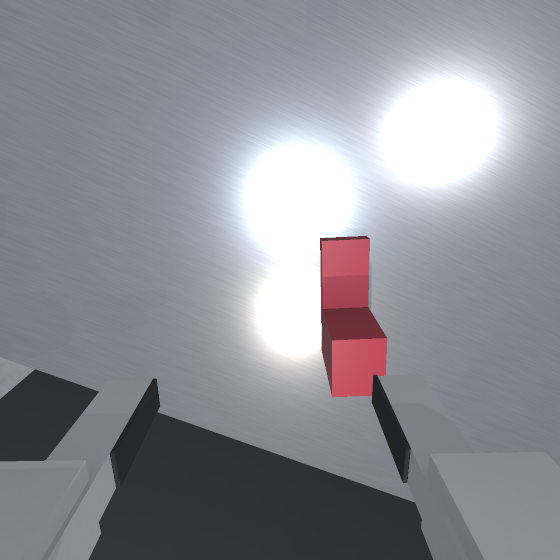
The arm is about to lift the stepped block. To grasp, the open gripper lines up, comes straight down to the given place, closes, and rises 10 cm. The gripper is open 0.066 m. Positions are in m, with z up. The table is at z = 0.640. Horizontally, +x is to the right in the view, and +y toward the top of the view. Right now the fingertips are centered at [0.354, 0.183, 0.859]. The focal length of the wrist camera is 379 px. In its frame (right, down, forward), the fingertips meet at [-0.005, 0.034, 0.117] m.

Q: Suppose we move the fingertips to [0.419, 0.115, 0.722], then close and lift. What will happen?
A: The fingers miss it, and close on air.

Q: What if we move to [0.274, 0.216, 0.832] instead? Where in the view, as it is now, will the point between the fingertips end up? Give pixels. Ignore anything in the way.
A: [38, 263]
